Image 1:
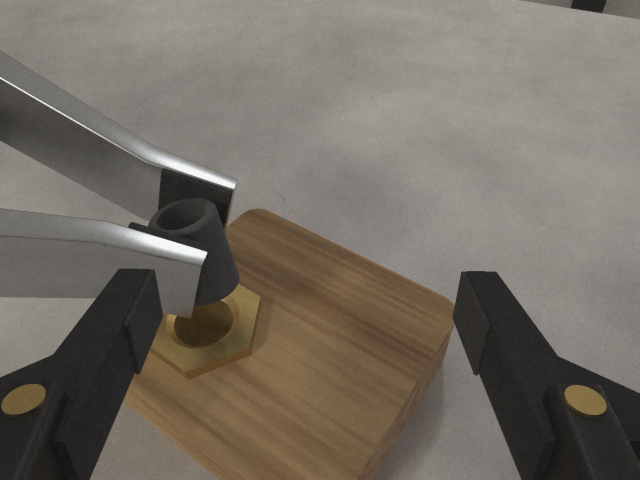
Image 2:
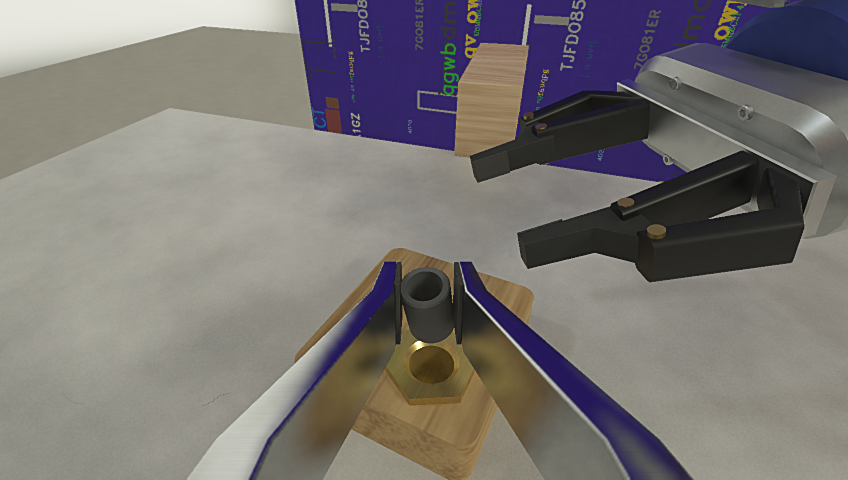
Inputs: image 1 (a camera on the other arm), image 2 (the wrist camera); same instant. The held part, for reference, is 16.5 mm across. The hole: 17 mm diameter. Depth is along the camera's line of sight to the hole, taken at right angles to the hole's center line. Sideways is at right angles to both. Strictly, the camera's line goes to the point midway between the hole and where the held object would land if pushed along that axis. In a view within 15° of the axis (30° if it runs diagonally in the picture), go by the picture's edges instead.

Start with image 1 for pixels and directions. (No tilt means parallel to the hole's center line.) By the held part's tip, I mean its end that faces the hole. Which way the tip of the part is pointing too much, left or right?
It points too much to the right.
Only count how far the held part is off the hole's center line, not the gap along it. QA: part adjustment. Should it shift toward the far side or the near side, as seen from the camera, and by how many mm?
Far side, 2 mm
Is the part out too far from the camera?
No
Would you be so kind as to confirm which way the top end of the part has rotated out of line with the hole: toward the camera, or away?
Away
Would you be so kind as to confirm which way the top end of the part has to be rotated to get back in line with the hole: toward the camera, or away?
Toward
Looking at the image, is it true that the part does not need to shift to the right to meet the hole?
Yes
